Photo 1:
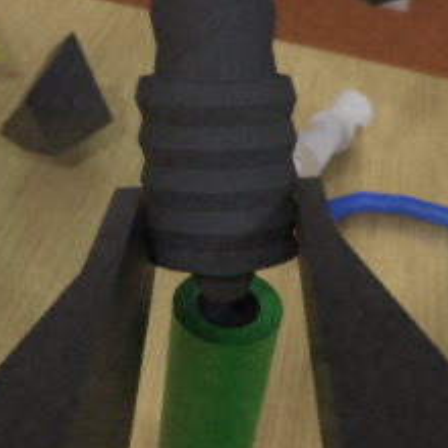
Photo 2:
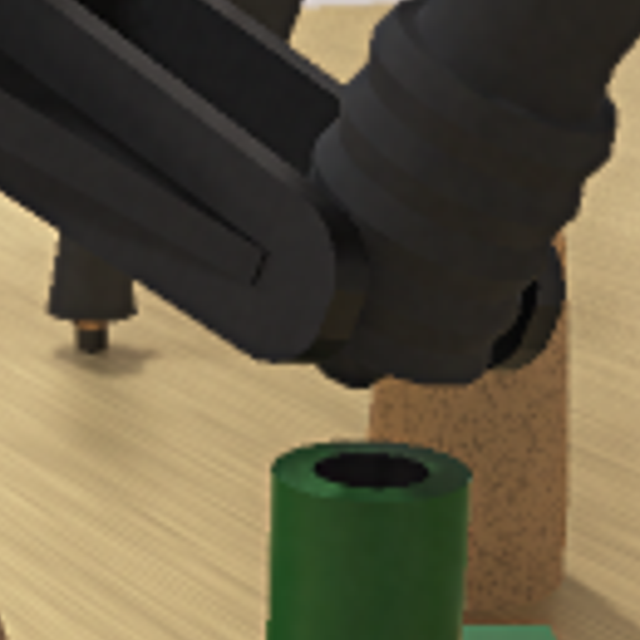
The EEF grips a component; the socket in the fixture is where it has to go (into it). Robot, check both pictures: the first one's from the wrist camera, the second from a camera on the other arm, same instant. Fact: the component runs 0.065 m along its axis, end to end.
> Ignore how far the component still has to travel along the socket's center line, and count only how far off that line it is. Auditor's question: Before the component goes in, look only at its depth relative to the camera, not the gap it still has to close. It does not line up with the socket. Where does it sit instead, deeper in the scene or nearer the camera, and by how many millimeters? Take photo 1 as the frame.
Nearer the camera, 5.4 mm
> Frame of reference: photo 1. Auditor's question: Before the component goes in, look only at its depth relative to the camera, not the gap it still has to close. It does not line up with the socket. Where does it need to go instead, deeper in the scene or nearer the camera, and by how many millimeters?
Deeper in the scene, 5.4 mm
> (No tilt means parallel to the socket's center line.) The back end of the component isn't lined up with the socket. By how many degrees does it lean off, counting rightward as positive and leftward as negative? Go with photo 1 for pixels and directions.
-11°
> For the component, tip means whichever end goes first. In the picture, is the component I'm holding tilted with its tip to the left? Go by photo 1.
No
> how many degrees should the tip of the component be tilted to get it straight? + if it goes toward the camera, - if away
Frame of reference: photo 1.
-25°
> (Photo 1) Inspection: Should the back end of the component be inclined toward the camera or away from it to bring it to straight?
The back end should be inclined 25° toward the camera.
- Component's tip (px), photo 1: [225, 294]
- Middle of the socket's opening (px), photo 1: [228, 305]
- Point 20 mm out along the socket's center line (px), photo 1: [245, 202]
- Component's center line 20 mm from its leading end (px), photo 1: [219, 153]
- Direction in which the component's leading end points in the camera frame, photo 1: [-0.01, 0.95, 0.30]
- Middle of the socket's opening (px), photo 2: [371, 470]
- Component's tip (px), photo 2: [342, 369]
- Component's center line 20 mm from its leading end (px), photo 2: [449, 171]
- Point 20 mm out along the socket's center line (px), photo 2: [381, 233]
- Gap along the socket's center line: 7.3 mm
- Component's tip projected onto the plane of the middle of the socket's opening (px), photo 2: [339, 451]
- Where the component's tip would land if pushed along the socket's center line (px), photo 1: [219, 330]
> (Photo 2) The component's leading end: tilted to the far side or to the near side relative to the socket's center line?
Far side
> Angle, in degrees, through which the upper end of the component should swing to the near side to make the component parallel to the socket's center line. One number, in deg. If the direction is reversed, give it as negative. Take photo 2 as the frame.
-13
